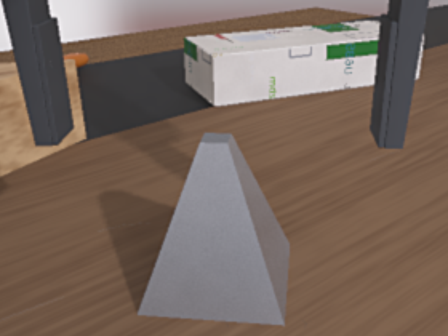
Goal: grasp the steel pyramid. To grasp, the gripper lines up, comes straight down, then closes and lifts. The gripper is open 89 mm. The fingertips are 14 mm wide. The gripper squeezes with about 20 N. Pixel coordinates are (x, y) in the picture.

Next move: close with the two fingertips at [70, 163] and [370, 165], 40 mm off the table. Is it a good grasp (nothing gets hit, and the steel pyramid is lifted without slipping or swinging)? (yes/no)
yes
